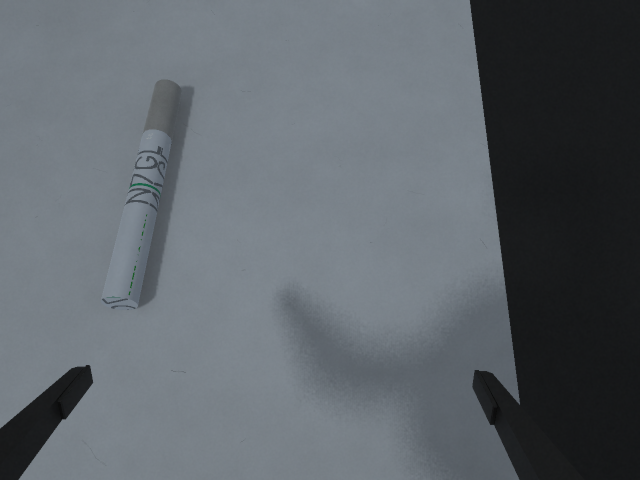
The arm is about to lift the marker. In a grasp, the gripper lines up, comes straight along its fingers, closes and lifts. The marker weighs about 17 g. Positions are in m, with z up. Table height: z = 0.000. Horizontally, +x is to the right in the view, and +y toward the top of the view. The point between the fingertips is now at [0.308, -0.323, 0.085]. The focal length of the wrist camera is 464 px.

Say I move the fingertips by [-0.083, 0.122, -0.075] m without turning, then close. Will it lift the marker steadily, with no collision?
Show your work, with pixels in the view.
Open fingertips: [52, 179] and [238, 180]
Their height above the table: 0.010 m
Way in: clear.
The fingers overlap it by 0.013 m from their tips.
Width at the pads: 0.015 m
Once gripped, the pads press on it about 5° from head-on.
Weight: about 17 g
Center of mass: [147, 181]
The pads can hold that.
Answer: Yes.

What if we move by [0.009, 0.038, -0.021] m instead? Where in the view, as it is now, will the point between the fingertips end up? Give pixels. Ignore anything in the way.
[317, 277]

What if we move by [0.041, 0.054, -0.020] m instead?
[407, 236]

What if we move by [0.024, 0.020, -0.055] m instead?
[356, 359]

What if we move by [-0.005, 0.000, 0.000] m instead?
[263, 375]

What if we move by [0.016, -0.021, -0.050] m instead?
[338, 479]

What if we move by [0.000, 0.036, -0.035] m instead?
[292, 299]

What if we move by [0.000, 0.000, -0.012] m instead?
[285, 386]

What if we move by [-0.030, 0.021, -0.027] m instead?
[200, 331]
